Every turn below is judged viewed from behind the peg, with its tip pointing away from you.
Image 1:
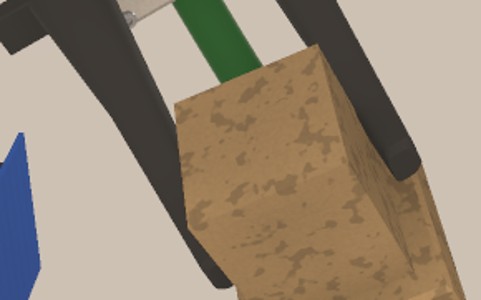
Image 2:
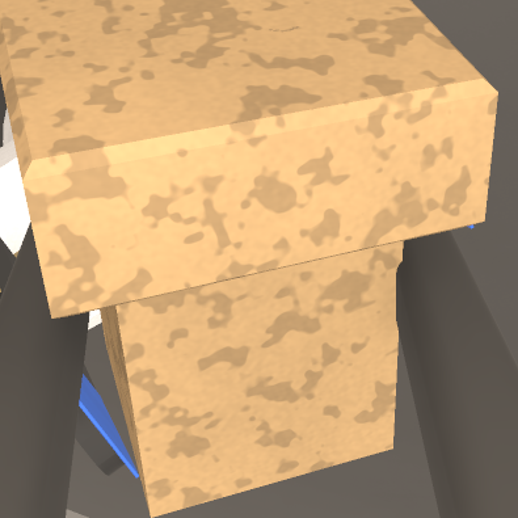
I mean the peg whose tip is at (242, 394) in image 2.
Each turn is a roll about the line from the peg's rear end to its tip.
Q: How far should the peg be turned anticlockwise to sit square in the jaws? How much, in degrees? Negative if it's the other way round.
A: -13.6
